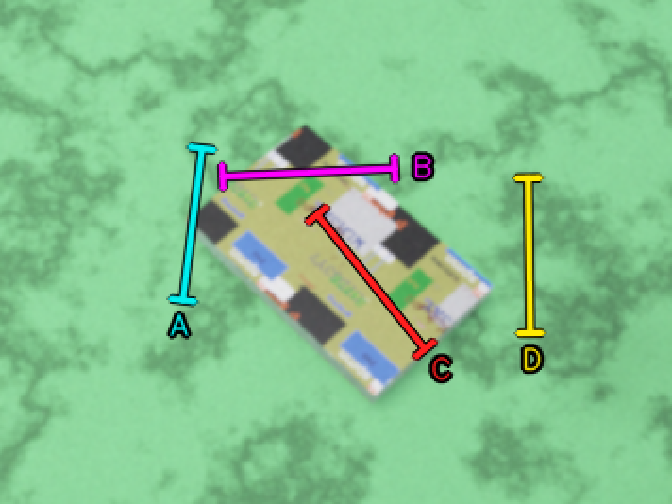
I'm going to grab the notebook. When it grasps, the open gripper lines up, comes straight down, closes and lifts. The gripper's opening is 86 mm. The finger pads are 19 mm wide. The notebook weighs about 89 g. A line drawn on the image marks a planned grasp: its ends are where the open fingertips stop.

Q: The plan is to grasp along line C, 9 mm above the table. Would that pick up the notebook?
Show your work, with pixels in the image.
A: Open fingertips: [317, 214] and [424, 349]
Way in: a finger hits the notebook at [329, 199].
Answer: No.
